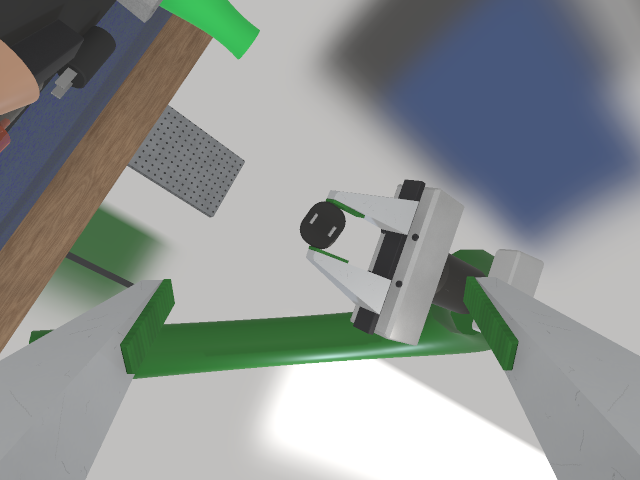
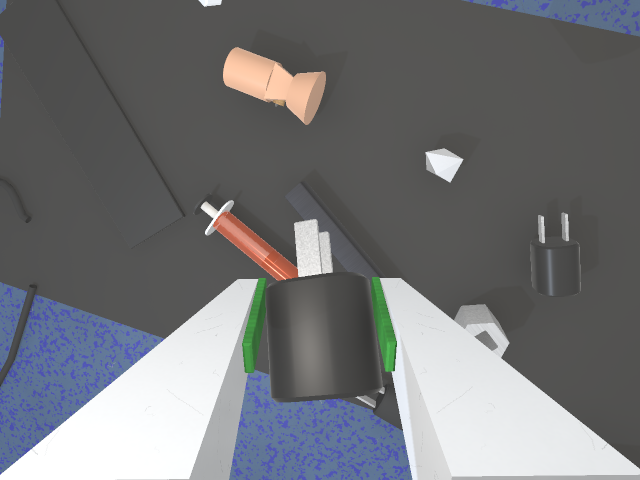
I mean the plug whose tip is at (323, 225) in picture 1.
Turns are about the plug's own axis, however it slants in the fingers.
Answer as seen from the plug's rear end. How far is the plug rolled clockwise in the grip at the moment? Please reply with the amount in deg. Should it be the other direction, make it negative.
-16
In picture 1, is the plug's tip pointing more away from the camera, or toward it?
Toward
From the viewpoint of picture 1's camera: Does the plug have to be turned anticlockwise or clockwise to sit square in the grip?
Anticlockwise
